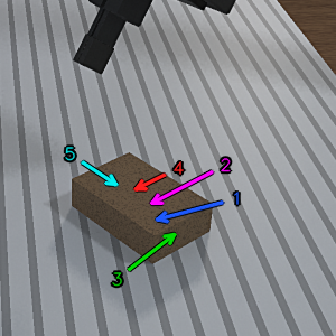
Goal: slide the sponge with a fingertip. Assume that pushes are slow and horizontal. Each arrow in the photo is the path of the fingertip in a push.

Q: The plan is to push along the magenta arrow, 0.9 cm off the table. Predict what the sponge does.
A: It slides along with almost no turn.
